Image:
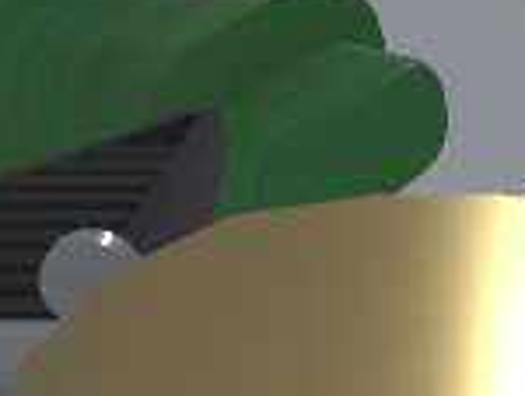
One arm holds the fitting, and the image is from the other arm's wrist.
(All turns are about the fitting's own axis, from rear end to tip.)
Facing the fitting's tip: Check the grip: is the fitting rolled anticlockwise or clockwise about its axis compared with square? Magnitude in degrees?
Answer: anticlockwise, 14°
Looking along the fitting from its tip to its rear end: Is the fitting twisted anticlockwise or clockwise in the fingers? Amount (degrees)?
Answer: anticlockwise, 14°
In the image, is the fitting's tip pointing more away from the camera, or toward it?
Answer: toward
